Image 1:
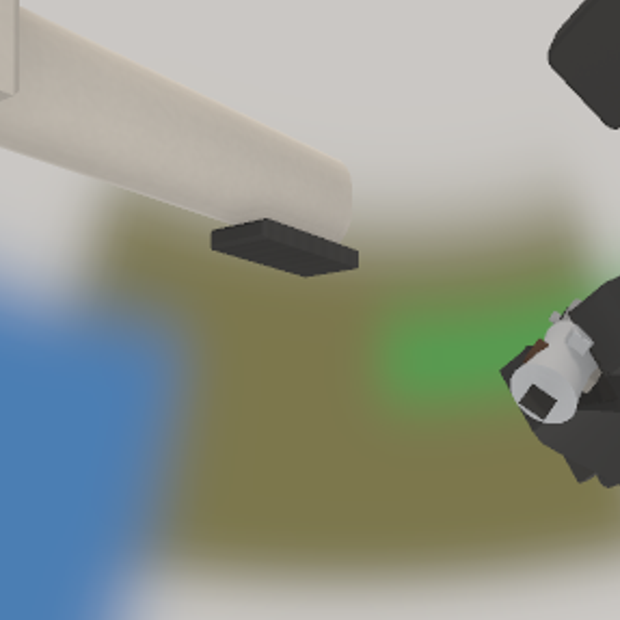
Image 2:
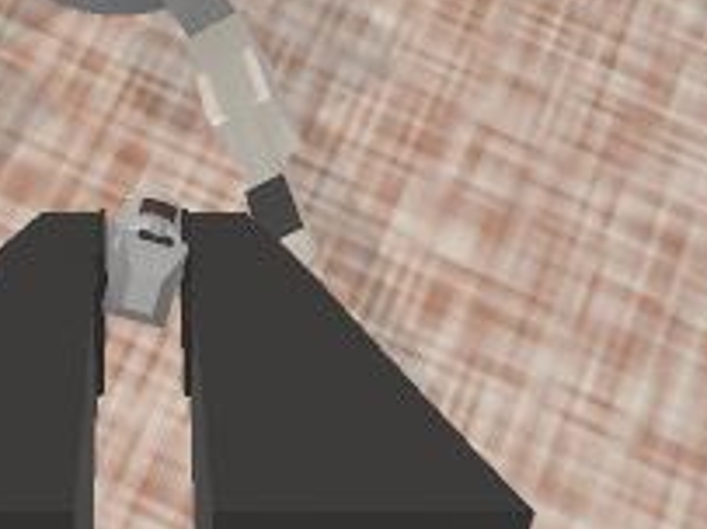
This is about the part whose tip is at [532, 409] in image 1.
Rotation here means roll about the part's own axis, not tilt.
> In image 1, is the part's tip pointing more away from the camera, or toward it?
toward

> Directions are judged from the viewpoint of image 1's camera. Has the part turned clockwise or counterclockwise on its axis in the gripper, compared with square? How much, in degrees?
15 degrees counterclockwise

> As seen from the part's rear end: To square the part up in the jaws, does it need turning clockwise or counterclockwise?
counterclockwise

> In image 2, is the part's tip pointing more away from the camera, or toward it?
away

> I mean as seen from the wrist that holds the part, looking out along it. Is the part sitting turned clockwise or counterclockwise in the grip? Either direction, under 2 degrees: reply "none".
clockwise
